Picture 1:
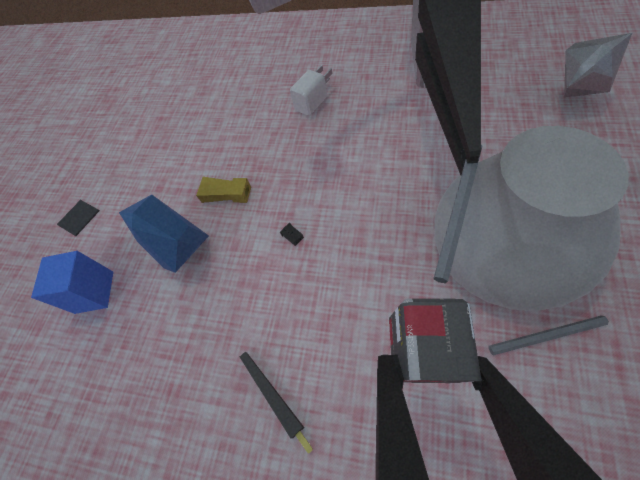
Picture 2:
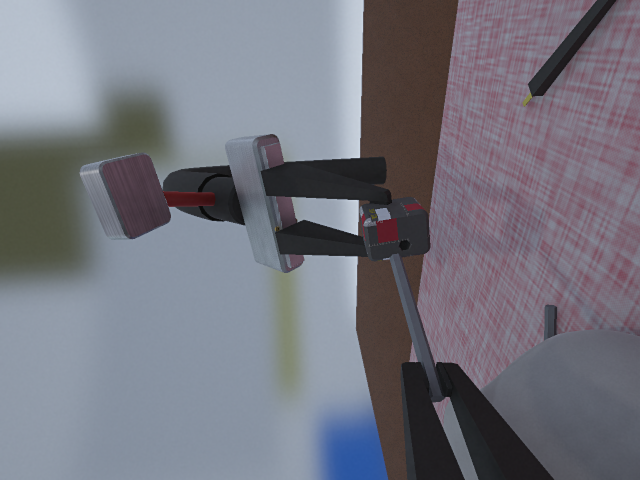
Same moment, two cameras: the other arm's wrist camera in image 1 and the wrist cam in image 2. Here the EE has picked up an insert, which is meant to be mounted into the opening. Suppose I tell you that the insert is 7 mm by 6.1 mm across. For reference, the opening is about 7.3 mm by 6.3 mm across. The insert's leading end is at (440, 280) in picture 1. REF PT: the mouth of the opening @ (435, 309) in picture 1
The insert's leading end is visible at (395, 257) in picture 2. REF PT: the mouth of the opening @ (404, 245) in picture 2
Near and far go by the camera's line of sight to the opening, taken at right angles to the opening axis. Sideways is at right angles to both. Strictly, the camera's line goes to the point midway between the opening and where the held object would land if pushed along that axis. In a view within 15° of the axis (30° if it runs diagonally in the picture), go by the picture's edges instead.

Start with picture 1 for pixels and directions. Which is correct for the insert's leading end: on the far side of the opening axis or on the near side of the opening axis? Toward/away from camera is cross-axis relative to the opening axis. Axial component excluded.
Near side
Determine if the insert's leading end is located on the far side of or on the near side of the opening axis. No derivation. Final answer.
Near side
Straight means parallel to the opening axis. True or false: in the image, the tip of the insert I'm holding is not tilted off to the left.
False
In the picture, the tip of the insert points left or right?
left
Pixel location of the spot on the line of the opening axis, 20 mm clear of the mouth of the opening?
(431, 269)
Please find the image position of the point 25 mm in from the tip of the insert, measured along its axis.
(452, 234)
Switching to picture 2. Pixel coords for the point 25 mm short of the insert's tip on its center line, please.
(405, 290)
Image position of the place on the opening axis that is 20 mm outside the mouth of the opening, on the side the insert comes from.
(412, 259)
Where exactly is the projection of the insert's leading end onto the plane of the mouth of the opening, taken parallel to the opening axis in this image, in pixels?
(391, 249)
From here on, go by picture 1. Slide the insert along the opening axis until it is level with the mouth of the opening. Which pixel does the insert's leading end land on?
(443, 305)
